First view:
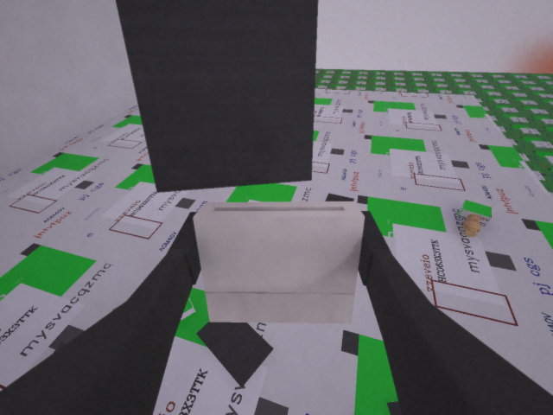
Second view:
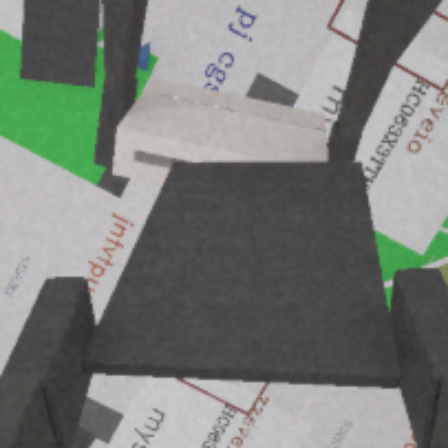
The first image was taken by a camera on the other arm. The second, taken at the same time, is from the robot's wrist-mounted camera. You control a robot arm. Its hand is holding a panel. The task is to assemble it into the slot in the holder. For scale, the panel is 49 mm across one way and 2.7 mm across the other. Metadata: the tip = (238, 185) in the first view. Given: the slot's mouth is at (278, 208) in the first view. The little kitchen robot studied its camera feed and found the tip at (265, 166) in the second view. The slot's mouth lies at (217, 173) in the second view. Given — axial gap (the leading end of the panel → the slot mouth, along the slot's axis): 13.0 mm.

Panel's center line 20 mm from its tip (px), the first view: (232, 119)
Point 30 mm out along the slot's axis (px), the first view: (276, 126)
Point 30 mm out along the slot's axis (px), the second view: (202, 222)
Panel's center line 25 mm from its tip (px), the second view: (259, 209)
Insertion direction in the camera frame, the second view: [0.14, -0.52, 0.84]
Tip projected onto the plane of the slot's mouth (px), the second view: (268, 147)
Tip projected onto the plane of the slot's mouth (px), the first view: (241, 221)

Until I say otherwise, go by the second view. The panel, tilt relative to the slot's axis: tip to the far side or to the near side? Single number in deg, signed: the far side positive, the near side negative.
0

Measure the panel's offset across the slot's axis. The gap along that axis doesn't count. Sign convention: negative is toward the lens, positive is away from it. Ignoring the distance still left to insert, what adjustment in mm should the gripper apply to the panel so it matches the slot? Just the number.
11

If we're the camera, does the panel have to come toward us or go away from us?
away from us

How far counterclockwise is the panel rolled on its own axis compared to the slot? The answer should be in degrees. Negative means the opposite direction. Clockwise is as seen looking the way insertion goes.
13

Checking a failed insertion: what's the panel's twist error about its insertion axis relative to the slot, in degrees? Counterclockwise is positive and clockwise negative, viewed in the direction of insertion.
13°

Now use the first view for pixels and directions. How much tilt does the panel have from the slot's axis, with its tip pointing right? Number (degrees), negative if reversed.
0
